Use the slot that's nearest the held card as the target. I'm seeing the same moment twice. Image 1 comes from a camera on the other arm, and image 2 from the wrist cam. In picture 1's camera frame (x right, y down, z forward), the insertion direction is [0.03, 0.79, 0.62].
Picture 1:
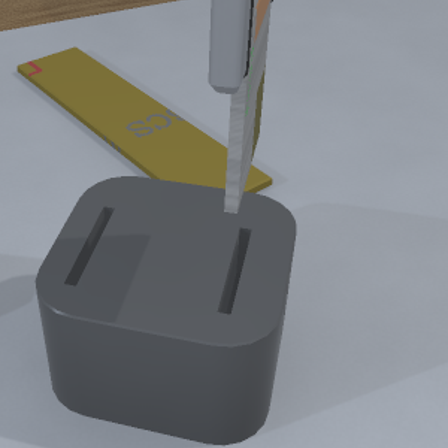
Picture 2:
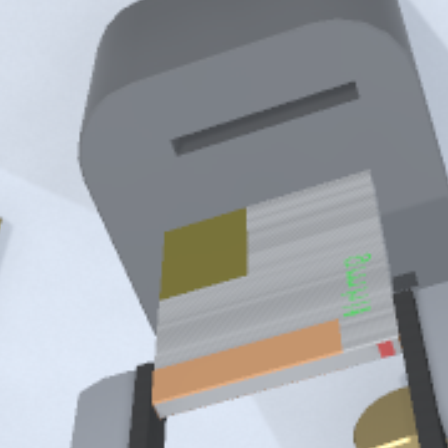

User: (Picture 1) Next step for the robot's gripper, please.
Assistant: It's lined up and straight, so guide it straight in.
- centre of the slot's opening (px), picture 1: x=235, y=268
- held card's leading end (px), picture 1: x=243, y=171
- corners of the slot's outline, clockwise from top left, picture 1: x=239, y=227, x=251, y=229, x=230, y=314, x=217, y=312
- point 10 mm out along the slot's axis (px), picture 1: x=238, y=227
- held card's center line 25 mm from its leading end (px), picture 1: x=253, y=35
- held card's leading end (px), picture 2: x=268, y=208
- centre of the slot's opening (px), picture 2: x=263, y=119
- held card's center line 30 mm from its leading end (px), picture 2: x=275, y=366
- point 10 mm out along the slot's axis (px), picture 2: x=265, y=156
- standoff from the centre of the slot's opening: 22.7 mm
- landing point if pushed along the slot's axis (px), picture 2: x=263, y=119
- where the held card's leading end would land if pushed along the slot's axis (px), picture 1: x=235, y=268
